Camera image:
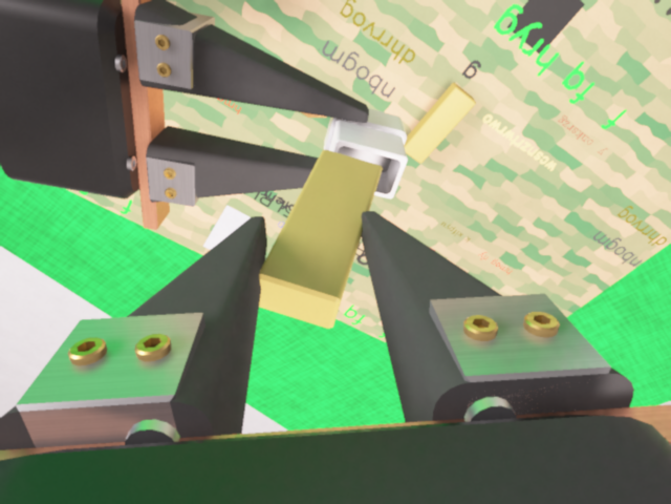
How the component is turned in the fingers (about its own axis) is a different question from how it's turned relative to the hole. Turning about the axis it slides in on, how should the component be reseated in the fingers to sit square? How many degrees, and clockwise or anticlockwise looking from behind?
11 degrees anticlockwise
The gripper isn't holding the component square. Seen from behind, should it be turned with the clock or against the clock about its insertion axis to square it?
It should be turned against the clock.
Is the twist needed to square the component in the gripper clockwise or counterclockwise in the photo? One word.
counterclockwise
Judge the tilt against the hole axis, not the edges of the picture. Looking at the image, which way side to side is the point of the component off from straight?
Right
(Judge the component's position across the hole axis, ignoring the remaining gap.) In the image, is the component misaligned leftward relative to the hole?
Yes
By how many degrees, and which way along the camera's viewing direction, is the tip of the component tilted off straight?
6° toward the camera
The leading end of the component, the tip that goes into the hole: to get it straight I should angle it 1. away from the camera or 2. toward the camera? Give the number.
1
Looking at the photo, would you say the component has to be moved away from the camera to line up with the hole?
Yes
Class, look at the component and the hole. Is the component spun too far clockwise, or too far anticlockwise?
anticlockwise
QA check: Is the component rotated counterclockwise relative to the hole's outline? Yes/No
Yes
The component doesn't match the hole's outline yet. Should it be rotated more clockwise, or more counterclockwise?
It should be rotated more clockwise.
